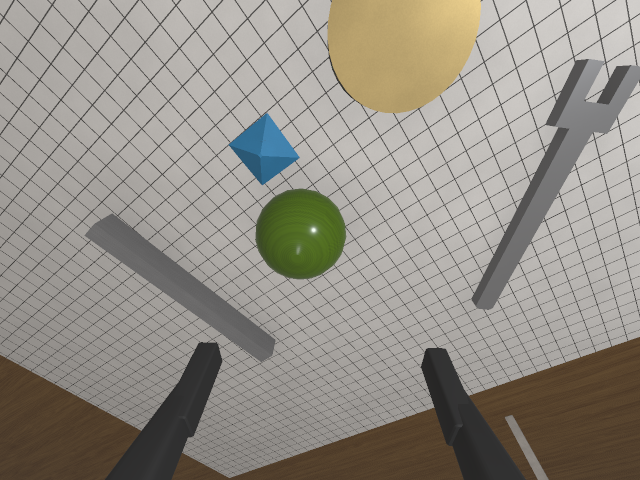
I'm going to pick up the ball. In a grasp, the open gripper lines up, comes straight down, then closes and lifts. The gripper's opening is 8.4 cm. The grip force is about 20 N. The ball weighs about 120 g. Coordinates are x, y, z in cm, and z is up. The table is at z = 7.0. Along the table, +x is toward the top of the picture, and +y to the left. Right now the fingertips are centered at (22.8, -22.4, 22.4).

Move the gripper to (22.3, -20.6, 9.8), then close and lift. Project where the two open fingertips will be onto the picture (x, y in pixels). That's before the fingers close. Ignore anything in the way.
(251, 228) and (353, 230)

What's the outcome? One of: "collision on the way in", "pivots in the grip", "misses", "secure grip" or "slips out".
secure grip
